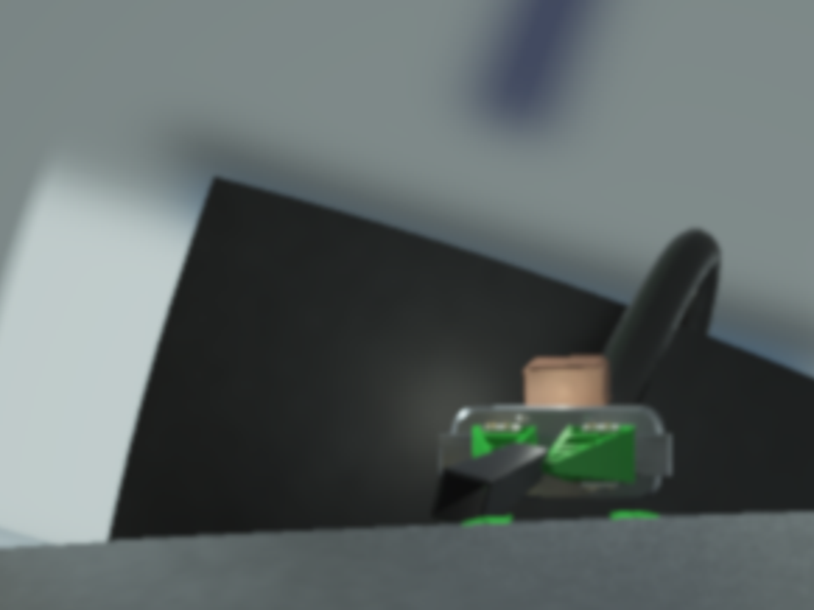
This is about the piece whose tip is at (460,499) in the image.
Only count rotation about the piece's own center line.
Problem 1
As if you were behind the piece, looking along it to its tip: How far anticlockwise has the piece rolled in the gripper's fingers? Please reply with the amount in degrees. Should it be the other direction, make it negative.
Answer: +16
